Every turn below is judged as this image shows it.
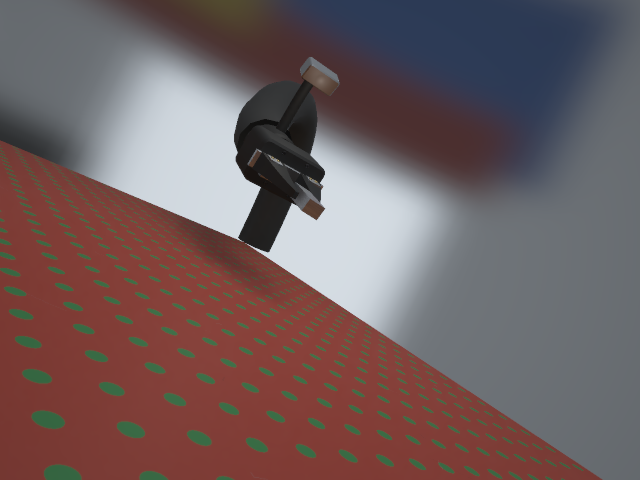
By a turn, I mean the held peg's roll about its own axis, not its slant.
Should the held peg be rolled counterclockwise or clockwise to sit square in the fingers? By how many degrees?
Counterclockwise, 5°
